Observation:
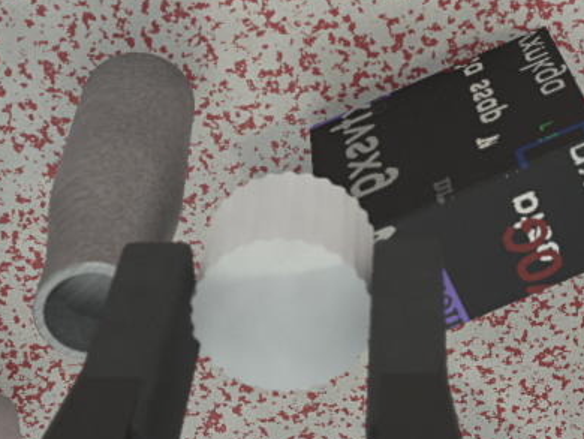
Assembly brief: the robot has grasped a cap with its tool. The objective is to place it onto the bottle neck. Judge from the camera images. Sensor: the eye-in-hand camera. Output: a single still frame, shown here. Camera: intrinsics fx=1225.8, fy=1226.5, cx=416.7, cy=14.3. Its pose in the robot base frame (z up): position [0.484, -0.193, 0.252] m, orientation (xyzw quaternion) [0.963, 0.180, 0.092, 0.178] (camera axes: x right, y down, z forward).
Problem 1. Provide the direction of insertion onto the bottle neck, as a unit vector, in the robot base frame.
[0.00, 0.00, -1.00]

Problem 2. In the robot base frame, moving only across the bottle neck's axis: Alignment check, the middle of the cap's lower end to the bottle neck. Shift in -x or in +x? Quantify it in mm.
20.7 mm -x

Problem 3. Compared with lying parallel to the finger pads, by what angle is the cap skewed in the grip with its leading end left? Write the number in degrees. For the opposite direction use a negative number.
1

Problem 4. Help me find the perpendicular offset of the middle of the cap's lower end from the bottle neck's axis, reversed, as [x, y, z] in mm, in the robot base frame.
[-20.7, -26.1, 0.0]

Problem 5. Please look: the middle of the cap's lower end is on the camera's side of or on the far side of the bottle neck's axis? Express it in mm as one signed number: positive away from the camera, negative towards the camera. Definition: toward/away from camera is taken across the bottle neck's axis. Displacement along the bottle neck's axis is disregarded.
-20.5

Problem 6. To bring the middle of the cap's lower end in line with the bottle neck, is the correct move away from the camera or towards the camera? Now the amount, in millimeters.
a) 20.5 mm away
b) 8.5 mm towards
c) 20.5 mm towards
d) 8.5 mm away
a

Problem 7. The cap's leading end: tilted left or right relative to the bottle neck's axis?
right

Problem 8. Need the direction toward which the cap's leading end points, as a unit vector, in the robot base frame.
[0.08, 0.03, -1.00]

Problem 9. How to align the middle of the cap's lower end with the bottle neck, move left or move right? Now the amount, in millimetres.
26.2 mm left

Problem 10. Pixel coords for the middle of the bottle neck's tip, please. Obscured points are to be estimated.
[92, 313]

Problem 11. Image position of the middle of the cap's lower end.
[291, 245]

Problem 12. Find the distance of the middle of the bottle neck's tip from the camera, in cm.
18.8 cm

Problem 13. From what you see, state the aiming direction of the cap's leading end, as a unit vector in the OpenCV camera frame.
[-0.03, -0.38, 0.93]

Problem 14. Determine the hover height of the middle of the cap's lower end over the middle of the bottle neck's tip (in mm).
10.7

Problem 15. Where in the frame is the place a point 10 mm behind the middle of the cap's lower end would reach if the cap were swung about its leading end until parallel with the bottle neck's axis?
[293, 288]

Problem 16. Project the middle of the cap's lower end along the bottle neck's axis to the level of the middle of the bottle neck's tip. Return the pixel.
[290, 204]

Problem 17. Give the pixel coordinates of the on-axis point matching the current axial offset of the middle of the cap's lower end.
[82, 360]
